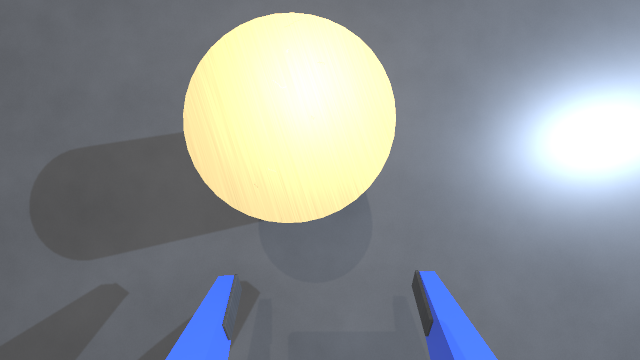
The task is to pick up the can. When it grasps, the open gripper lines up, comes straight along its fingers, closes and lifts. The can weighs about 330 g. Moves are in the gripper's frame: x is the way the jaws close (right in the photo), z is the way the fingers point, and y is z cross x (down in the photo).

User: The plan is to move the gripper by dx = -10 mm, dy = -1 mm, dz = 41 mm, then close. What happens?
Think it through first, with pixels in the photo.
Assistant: Open fingertips: (235, 213) and (374, 210)
Their height above the table: 51 mm
Way in: clear.
The fingers overlap it by 7 mm from their tips.
They only catch its edge, so the first finger pushes it aside.
Answer: A finger catches its edge, and pushes it aside.
